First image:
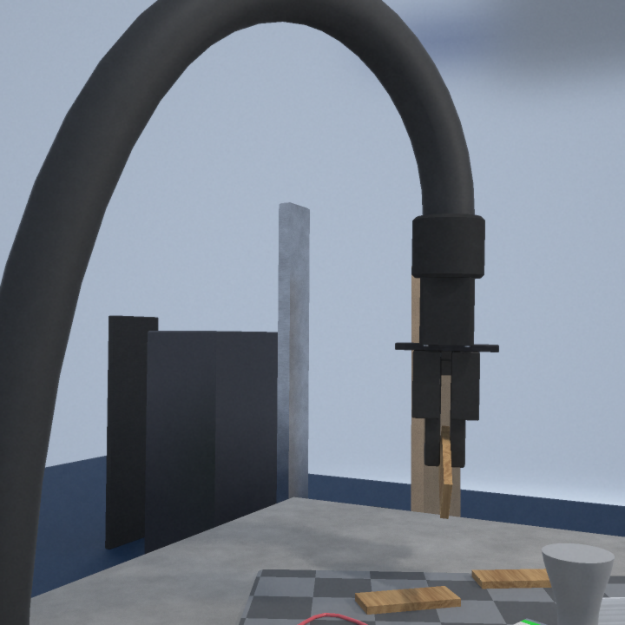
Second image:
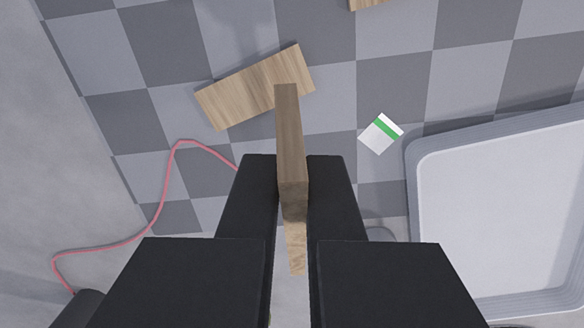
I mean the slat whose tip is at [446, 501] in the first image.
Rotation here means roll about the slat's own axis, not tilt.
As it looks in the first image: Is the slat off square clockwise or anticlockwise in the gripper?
Clockwise
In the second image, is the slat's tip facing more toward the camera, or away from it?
Away
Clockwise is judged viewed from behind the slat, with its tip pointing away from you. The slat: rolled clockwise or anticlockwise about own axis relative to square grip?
Anticlockwise
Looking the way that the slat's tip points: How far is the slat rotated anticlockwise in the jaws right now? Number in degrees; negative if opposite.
5
